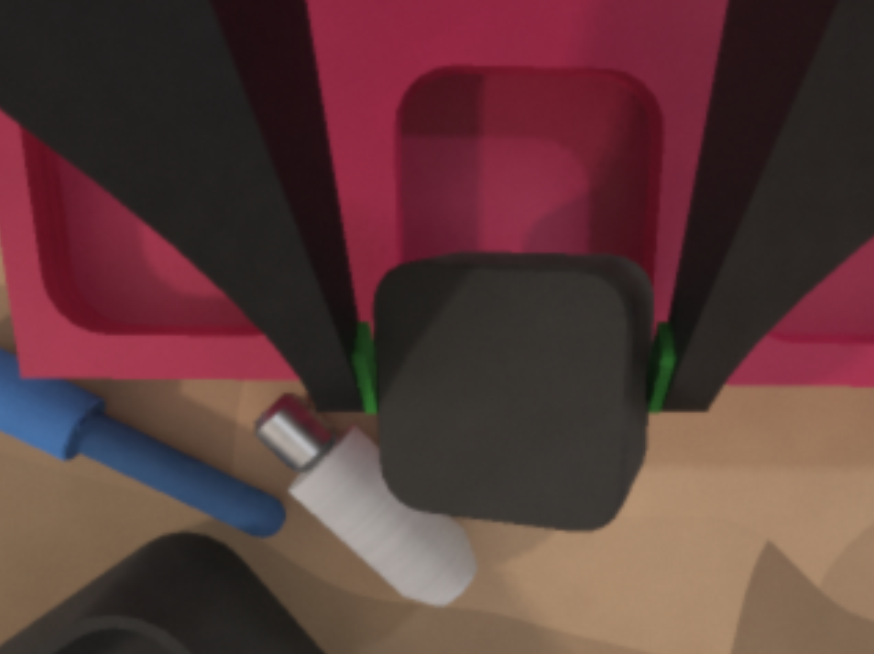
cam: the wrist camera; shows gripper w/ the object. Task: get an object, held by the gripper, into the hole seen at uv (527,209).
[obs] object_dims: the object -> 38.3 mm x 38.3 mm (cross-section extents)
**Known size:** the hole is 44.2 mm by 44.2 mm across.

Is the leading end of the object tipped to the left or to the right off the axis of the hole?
right
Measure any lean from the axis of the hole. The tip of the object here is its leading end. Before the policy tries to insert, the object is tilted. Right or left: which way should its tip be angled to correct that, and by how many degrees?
Left, 20 degrees
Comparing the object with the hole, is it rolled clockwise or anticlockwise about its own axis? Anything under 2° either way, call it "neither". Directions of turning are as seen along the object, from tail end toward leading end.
neither
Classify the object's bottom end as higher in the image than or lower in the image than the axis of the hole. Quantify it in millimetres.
lower, 25.6 mm
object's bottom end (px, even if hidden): (536, 369)
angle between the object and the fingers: 53°
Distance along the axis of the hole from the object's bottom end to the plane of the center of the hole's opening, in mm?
Unclear from nearly end-on: roughly 1 to 16 mm. A look from the side would help.
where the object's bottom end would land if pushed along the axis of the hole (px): (533, 359)
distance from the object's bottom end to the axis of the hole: 25.6 mm
